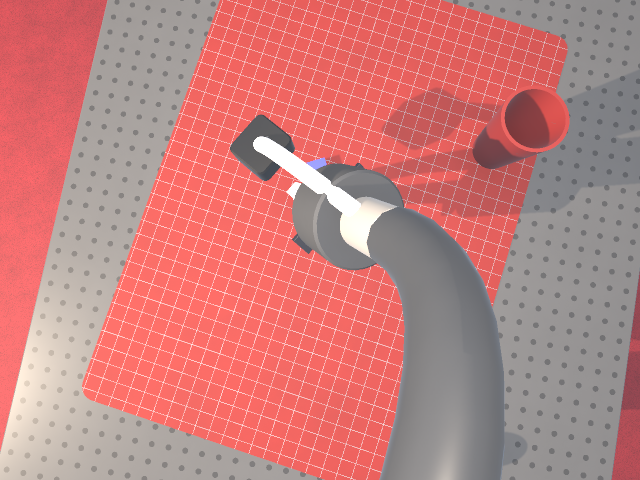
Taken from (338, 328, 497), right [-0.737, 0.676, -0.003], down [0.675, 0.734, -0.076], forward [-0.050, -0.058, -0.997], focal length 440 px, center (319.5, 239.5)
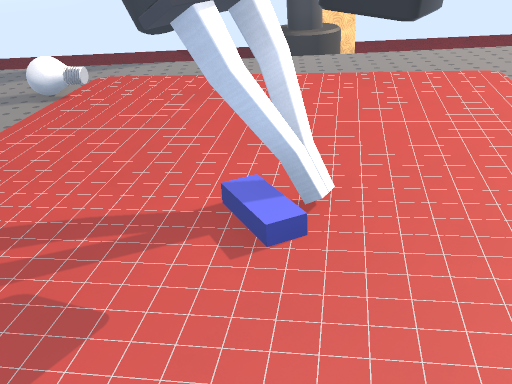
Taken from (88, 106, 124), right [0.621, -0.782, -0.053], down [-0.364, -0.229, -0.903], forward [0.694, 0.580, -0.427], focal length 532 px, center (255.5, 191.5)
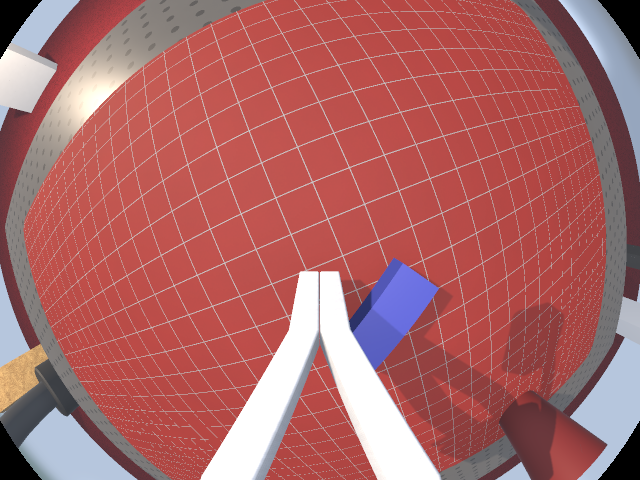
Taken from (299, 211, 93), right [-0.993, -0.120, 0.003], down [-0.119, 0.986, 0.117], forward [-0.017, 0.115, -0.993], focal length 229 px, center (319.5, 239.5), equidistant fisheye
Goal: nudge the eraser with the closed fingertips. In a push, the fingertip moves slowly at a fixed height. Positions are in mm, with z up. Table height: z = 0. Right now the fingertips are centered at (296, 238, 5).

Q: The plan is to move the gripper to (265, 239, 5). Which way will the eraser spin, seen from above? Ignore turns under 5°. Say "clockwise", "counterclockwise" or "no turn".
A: clockwise
